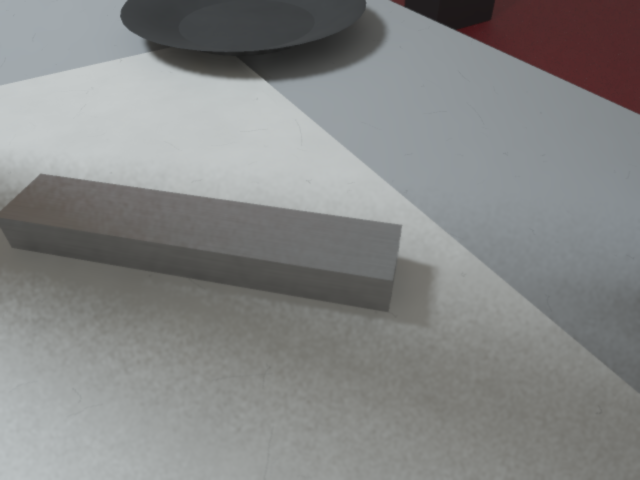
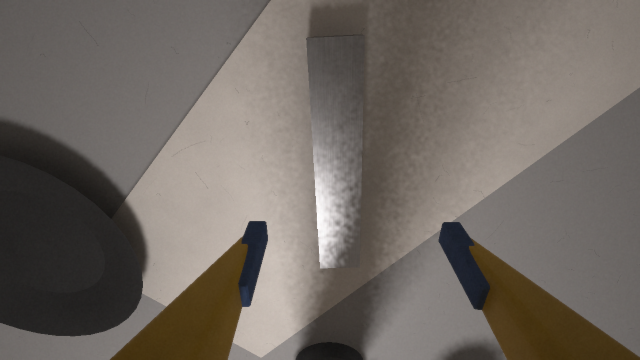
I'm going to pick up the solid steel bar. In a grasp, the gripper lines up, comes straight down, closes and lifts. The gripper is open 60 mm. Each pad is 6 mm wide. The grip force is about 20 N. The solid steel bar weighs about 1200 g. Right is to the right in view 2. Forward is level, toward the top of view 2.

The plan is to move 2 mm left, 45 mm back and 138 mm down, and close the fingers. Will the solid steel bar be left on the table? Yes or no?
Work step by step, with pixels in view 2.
Open fingertips: (298, 173) and (370, 173)
Their height above the table: 12 mm
Way in: clear.
The fingers overlap it by 10 mm from their tips.
Width at the pads: 37 mm
Once gripped, the pads press on it head-on.
Weight: about 1200 g
Center of mass: (337, 168), 4 mm horizontally from the middle of where it's gripped
The pads can hold that.
Answer: No

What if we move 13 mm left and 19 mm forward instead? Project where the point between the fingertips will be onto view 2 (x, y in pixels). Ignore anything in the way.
(317, 181)

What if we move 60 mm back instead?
(346, 340)

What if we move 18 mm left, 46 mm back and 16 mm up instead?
(301, 356)

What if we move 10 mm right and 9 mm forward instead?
(384, 210)

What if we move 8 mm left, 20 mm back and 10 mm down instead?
(329, 254)

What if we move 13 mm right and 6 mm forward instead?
(392, 216)

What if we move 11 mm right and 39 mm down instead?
(369, 180)
